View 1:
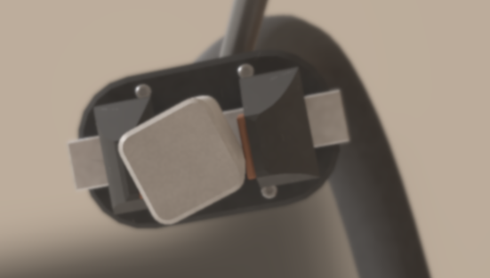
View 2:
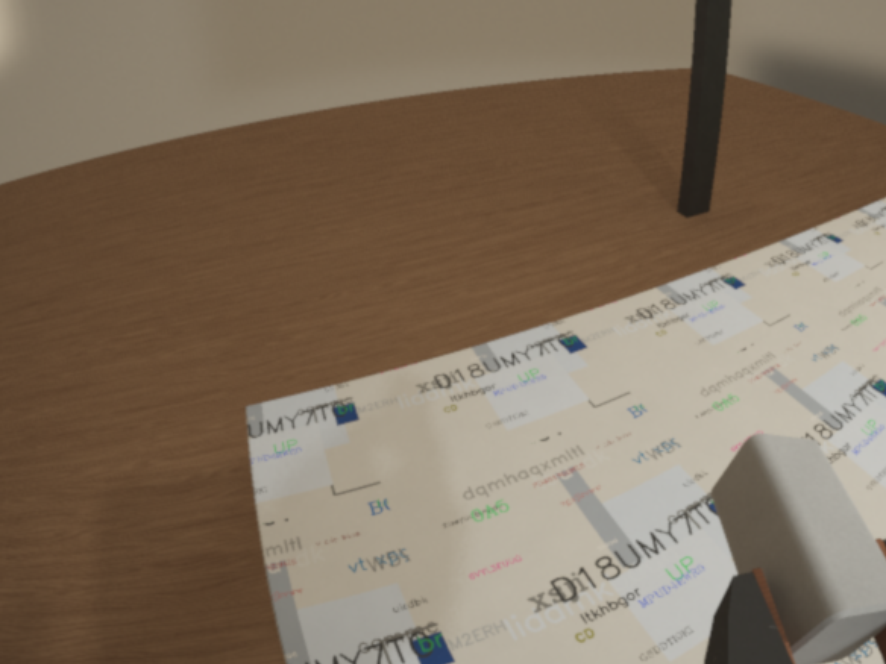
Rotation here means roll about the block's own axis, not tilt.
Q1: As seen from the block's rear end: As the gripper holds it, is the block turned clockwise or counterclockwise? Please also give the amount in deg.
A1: Clockwise, 18°
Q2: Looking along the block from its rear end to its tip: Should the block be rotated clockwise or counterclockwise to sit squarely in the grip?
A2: Counterclockwise
